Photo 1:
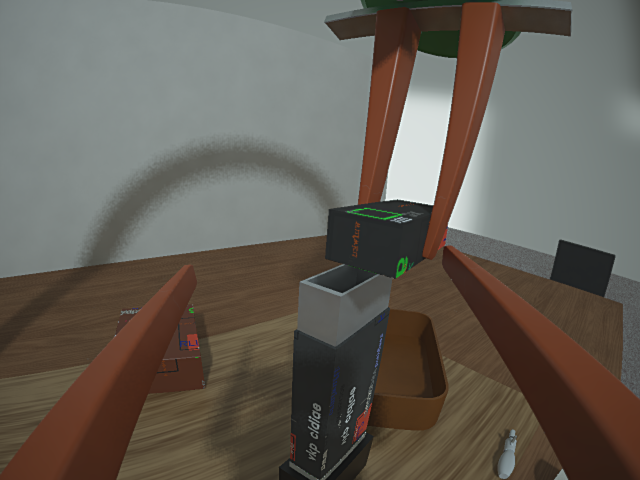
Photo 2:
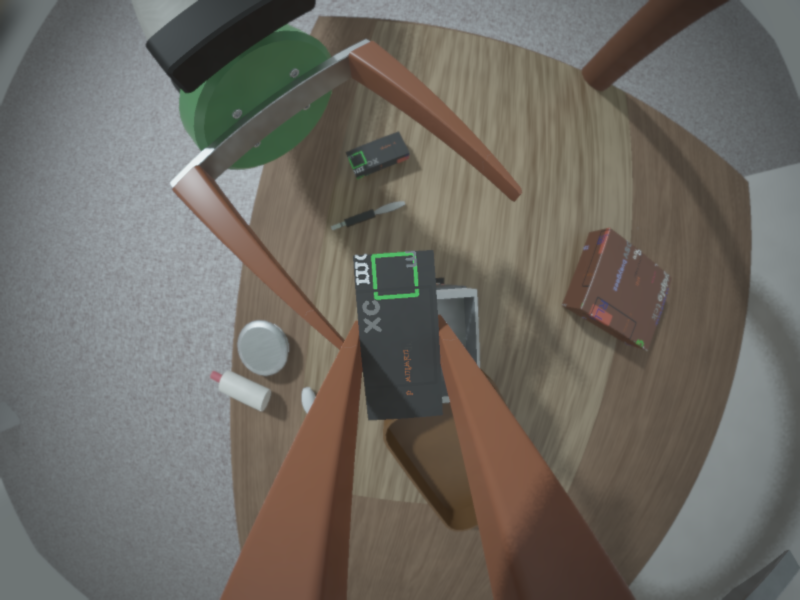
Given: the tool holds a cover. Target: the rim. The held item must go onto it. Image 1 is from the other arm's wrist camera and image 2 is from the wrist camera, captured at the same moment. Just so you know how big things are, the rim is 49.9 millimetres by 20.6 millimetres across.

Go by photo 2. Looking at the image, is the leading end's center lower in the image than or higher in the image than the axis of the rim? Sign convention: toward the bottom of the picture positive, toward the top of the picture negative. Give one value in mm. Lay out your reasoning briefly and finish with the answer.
Leading end at (398, 331), rim at (456, 348)
Gap along the axis ≈ 18.8 mm
Pushed straight on, it lands at (398, 324)
Its miss has a component of 24.8 px toward the top of the picture
Scale that way ≈ 2.29 px/mm
Offset = 24.8 / 2.29 = 10.8 mm
Answer: -10.8

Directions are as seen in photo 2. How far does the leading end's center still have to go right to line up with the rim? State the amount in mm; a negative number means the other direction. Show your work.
Leading end at (398, 331), rim at (456, 348)
Gap along the axis ≈ 18.8 mm
Pushed straight on, it lands at (398, 324)
Its miss has a component of 58.7 px left
Scale that way ≈ 2.32 px/mm
Offset = 58.7 / 2.32 = 25.3 mm
Answer: 25.3

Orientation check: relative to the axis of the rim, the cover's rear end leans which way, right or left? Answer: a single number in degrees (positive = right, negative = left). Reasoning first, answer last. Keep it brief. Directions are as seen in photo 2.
Leading end at (398, 331)
10 mm back along its center line: (399, 335)
If it were straight, that would be at (399, 335)
The difference has a component of 0.0 px left
At about 2.99 px/mm, that's 0.0 / 2.99 = 0.0 mm
Its rear end leans asin(0.0 / 10) = 0° that way
Answer: 0

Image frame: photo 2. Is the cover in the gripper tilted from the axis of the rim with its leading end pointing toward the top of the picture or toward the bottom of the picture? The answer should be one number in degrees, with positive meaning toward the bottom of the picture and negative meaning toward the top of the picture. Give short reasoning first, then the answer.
Leading end at (398, 331)
10 mm back along its center line: (399, 335)
If it were straight, that would be at (399, 335)
The difference has a component of 0.0 px toward the bottom of the picture
At about 2.94 px/mm, that's 0.0 / 2.94 = 0.0 mm
Its rear end leans asin(0.0 / 10) = 0° that way
Answer: 0
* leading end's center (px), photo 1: (394, 251)
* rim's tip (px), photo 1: (351, 273)
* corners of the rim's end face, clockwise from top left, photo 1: (299, 281), (359, 257), (394, 266), (340, 296)
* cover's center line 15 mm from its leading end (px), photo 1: (399, 212)
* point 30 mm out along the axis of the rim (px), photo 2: (472, 366)
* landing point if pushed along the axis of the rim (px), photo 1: (387, 297)
